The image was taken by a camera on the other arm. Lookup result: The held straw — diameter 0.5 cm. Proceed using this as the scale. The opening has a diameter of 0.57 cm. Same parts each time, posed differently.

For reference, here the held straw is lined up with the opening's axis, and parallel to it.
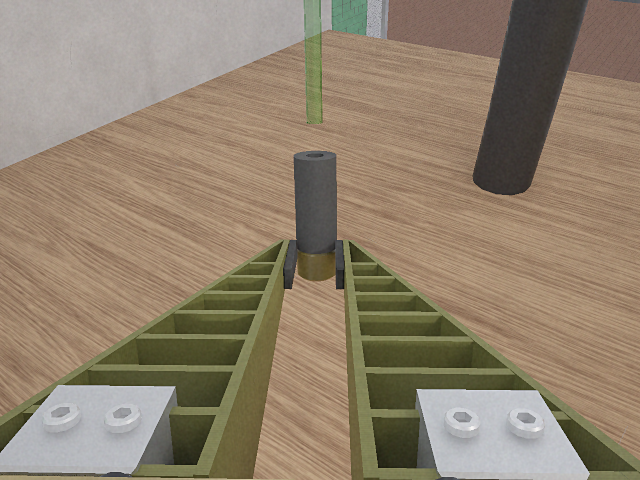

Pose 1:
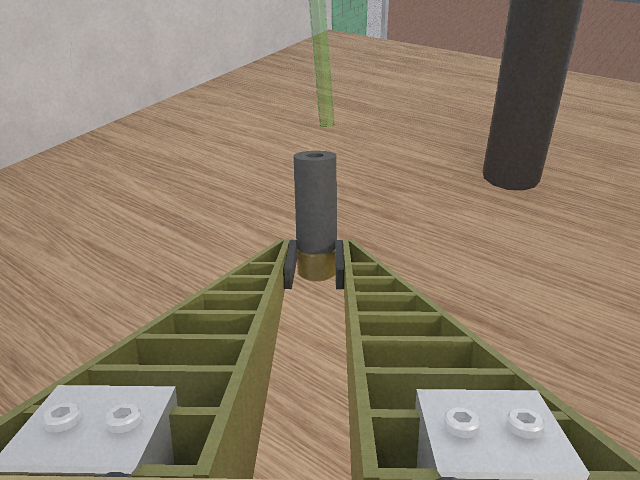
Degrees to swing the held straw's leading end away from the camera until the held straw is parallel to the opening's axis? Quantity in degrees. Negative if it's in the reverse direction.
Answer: 0
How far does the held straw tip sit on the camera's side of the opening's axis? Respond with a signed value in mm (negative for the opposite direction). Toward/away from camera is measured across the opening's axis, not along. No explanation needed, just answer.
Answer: -7.4
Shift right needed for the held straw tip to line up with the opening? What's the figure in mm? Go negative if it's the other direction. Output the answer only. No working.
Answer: -4.0
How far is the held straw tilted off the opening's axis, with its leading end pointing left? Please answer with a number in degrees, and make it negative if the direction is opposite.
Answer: -4
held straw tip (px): (327, 125)

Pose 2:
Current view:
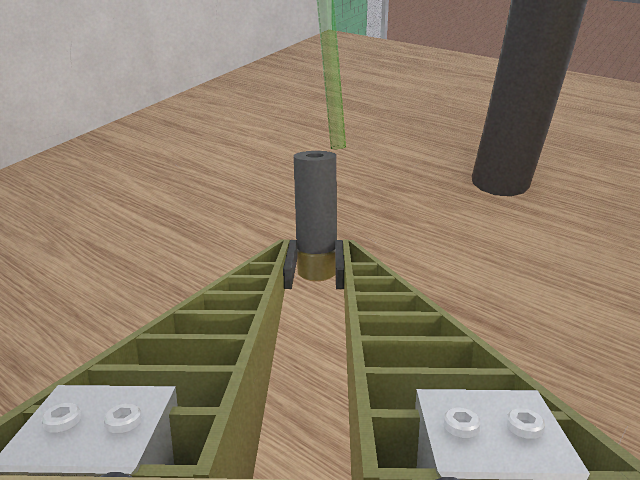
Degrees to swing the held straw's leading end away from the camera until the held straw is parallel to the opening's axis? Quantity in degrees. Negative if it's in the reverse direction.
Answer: -1
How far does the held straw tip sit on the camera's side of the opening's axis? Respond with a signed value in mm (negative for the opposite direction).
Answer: -1.7
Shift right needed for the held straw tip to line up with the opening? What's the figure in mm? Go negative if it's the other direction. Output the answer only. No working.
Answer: -7.4
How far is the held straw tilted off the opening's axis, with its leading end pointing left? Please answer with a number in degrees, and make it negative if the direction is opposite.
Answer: -5
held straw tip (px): (338, 147)

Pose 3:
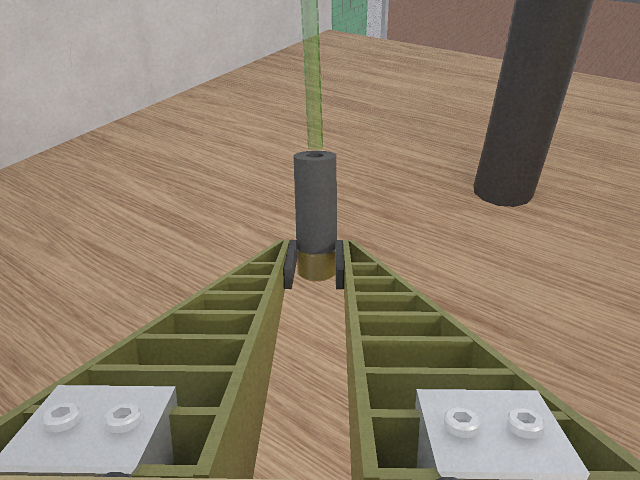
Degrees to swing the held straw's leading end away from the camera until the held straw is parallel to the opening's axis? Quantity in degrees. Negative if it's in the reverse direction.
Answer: -4
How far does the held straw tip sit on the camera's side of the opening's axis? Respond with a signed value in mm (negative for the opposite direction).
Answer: -3.3
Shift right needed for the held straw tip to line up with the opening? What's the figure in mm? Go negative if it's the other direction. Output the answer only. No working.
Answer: -0.2
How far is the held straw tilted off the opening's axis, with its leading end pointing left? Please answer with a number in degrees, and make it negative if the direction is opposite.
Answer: -1
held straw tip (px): (315, 147)

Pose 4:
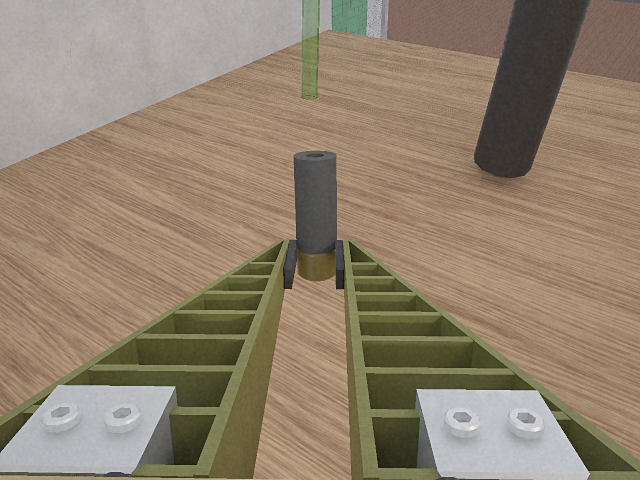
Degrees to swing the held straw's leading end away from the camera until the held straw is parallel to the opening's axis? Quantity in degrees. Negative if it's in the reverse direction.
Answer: -6
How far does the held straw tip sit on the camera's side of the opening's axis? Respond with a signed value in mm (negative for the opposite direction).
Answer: 0.9
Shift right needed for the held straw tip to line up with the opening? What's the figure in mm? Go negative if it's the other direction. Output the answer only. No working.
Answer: 1.5
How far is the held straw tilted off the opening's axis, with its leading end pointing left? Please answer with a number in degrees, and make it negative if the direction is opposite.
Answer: 2
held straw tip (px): (309, 97)

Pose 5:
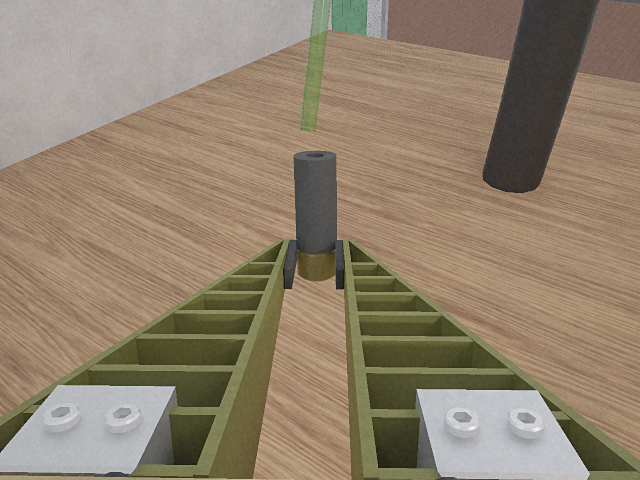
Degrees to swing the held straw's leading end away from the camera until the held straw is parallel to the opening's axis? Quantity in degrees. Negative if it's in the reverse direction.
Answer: 3
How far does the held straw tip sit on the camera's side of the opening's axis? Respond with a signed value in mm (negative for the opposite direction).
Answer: 0.3
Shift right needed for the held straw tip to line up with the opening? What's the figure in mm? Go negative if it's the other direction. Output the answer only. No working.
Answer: 2.1
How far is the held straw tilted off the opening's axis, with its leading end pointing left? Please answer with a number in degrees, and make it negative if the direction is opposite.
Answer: 8
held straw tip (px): (307, 130)

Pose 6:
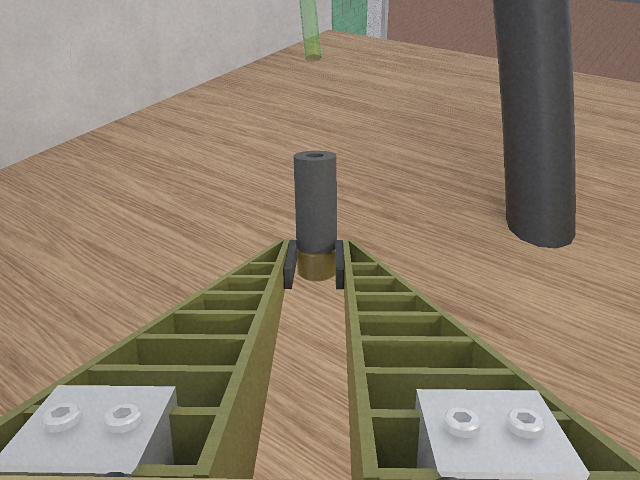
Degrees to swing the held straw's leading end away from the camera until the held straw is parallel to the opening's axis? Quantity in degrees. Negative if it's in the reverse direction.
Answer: 29
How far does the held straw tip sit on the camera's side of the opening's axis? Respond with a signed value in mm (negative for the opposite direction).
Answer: 0.0
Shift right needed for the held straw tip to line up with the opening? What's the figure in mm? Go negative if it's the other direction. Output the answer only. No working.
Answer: 0.0
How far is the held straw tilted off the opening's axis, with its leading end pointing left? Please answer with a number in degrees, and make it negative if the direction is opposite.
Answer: -4
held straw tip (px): (313, 58)
